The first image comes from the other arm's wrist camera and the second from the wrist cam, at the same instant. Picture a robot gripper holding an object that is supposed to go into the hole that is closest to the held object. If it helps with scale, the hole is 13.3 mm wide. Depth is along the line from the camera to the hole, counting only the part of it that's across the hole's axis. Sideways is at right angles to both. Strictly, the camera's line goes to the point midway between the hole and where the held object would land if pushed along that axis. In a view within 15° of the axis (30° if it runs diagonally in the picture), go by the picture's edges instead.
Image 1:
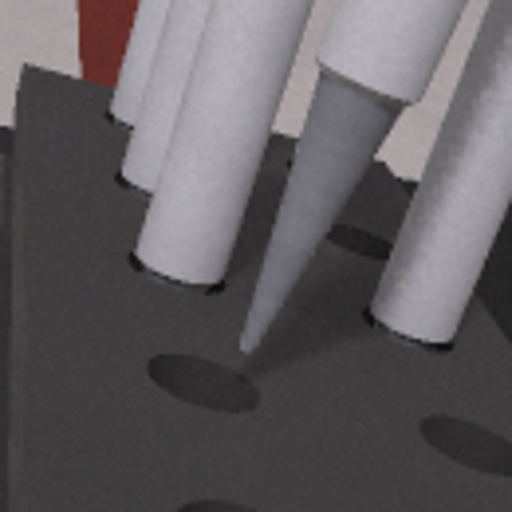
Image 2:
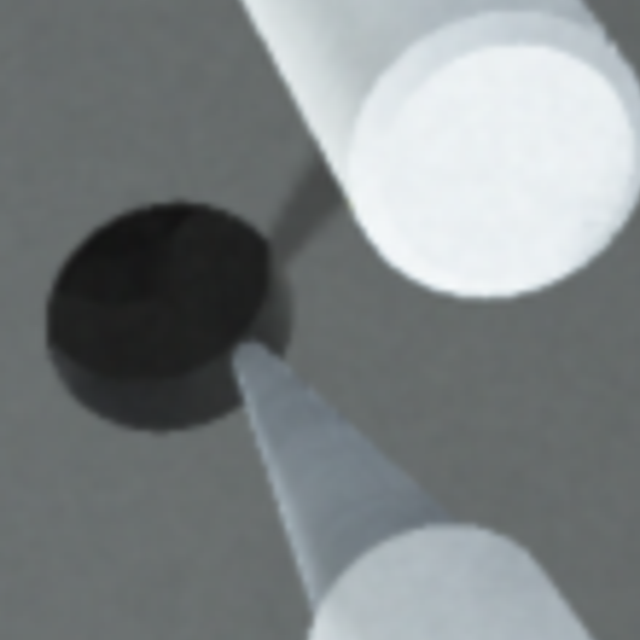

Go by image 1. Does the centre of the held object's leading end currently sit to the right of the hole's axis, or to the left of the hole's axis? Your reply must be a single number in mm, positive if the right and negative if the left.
3
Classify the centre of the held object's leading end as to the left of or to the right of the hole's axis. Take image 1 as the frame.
right
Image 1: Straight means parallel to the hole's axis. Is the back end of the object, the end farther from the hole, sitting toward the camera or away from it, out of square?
Away from it
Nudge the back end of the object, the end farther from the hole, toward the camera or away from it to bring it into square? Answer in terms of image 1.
Toward the camera
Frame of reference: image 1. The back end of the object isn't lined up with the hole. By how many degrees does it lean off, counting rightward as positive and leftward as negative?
+4°
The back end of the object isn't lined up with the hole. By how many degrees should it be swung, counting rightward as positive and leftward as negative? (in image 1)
-4°
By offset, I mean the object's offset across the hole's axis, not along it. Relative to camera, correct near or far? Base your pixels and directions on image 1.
Near
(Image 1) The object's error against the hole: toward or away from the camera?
Away
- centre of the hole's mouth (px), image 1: (204, 382)
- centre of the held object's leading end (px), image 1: (246, 349)
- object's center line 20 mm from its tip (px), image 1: (320, 182)
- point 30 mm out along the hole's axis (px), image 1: (291, 123)
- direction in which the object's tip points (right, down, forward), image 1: [-0.36, 0.82, 0.44]
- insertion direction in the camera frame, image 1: [-0.28, 0.84, 0.46]
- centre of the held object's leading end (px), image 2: (250, 358)
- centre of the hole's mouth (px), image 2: (170, 318)
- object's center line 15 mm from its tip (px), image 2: (331, 483)
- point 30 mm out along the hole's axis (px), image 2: (277, 579)
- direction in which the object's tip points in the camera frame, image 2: [-0.18, -0.39, 0.90]
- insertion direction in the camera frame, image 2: [-0.10, -0.40, 0.91]
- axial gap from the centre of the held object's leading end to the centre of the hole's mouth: 5 mm
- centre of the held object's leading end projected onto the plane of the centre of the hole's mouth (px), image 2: (232, 318)
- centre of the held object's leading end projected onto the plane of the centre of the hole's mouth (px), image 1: (232, 388)
